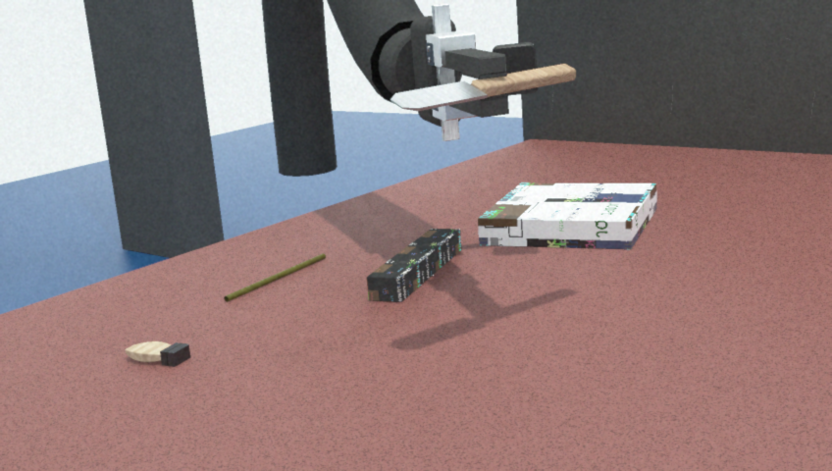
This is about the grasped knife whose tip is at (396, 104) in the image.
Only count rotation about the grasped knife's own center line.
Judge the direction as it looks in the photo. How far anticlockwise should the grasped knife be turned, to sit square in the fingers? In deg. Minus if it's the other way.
+18.6

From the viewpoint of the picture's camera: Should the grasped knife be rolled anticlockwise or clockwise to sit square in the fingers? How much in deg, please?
anticlockwise, 18.6°
